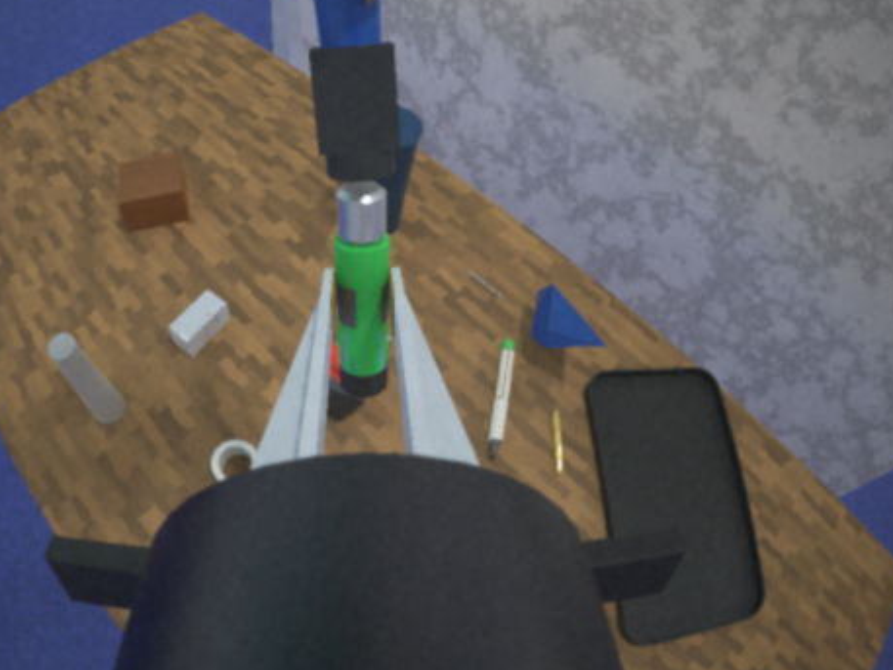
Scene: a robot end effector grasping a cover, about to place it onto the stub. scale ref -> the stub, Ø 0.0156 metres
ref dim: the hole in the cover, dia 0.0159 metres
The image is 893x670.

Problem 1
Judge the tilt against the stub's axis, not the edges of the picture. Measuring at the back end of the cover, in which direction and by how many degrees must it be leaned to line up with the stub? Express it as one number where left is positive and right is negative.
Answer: -4°
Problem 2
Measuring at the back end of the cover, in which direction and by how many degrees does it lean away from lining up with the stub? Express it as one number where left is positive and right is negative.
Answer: +4°
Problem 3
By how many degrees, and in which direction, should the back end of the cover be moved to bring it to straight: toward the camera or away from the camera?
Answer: 5°, toward the camera
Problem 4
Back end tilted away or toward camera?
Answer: away
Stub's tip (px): (361, 187)
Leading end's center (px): (361, 172)
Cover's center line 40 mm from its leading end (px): (350, 42)
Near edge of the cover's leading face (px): (361, 182)
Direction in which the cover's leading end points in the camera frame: [0.08, 0.88, 0.47]
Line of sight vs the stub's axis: 68°
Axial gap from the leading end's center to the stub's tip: 4.8 mm
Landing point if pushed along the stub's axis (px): (361, 186)
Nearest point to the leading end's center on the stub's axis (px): (361, 172)
